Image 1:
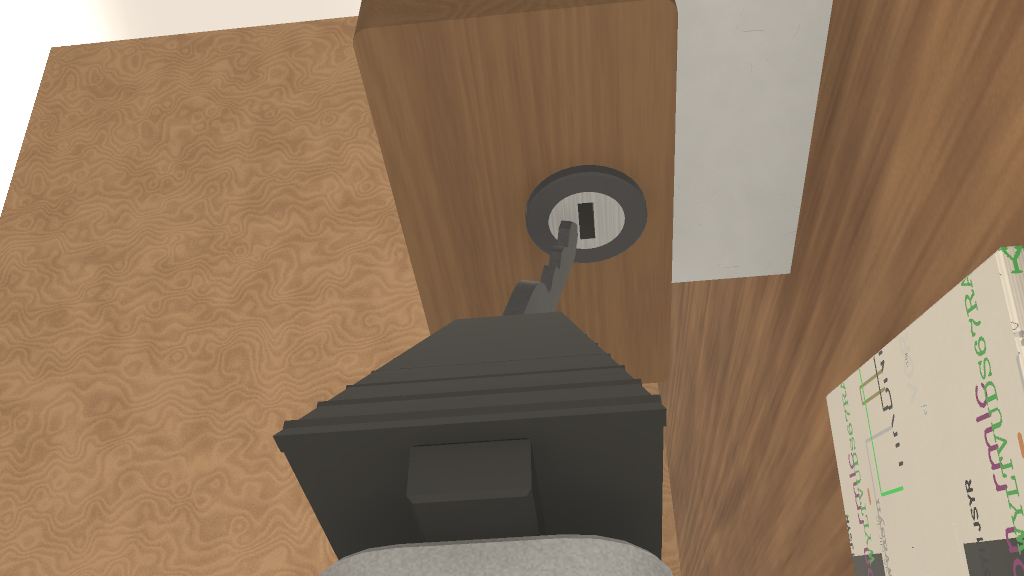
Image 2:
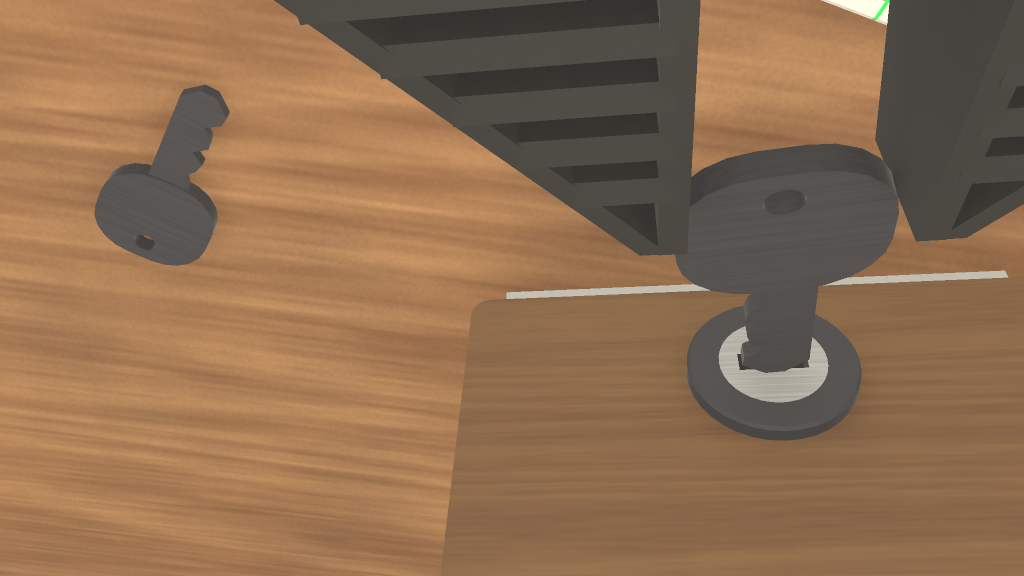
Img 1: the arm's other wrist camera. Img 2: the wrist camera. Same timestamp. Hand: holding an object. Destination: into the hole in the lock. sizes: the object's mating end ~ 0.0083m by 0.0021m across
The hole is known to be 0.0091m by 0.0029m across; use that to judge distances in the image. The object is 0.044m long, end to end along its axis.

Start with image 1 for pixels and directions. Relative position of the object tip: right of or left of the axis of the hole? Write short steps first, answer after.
Leading end at x=572, y=229, hole at x=586, y=221
Gap along the axis ≈ 2.5 mm
Pushed straight in, it lands at x=571, y=220
Its miss has a component of 15.1 px left
Scale that way ≈ 5.33 px/mm
Offset = 15.1 / 5.33 = 2.8 mm
So: left

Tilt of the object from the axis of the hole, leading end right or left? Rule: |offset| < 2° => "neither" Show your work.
Leading end at x=572, y=229
20 mm back along its center line: x=544, y=299
If it were straight, that would be at x=578, y=308
The difference has a component of 32.2 px left
At about 5.86 px/mm, that's 32.2 / 5.86 = 5.5 mm
Its rear end leans asin(5.5 / 20) = 16° that way, so its leading end points right
So: right

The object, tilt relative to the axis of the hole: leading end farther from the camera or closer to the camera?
farther

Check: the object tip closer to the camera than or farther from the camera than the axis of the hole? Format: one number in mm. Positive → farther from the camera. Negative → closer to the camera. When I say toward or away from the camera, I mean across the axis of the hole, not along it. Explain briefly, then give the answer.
Image 1: leading end at x=572, y=229, hole at x=586, y=221
Image 2: leading end at x=774, y=364, hole at x=772, y=360
Let g be the gap along the axis, d the offset away from image 1's camera, and s the offset to the right in image 1
s ≈ -2.8 mm
In image 1 it looks 1.3 mm out along the axis: 0.67 g + 0.74 d + 0.01 s = 1.3
In image 2 it looks 0.2 mm across the axis (right is positive): 0.97 d - 0.24 s = 0.2
Solving: g = 2.5 mm, d = -0.5 mm
So: -0.5
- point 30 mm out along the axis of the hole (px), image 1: x=597, y=342
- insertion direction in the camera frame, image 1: [-0.01, -0.72, 0.69]
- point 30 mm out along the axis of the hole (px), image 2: x=795, y=184
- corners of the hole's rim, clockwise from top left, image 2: x=737, y=354, x=805, y=351, x=809, y=367, x=739, y=370
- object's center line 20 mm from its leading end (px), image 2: x=777, y=290
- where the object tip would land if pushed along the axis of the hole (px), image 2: x=772, y=377
